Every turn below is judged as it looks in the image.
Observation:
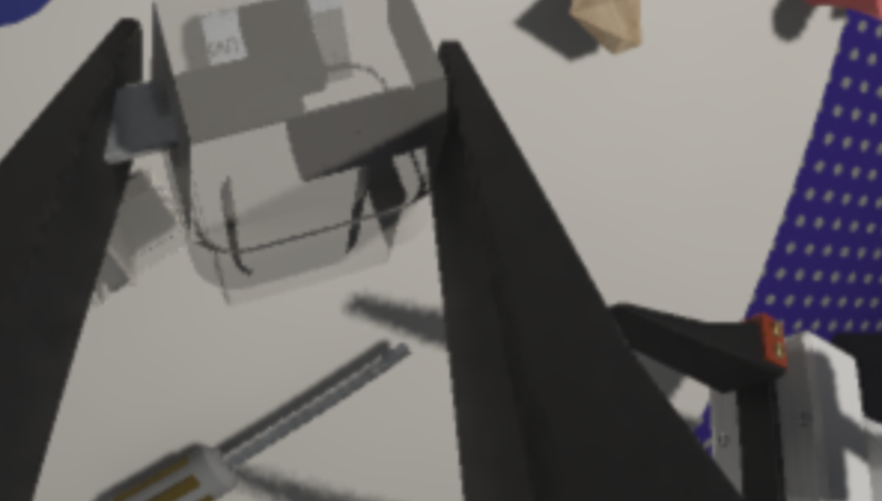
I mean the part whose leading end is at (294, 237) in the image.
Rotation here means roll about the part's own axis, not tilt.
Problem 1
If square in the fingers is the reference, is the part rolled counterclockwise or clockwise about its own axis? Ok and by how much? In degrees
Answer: counterclockwise, 20°
